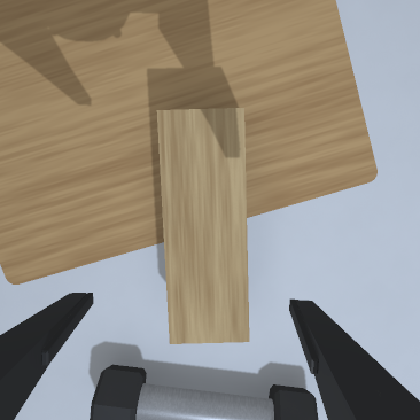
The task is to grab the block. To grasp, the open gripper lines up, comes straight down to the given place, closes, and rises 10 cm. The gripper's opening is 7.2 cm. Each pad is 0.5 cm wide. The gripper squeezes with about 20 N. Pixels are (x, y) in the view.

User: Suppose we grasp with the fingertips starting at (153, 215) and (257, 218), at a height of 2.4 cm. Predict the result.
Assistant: It's held firmly, and lifts cleanly.
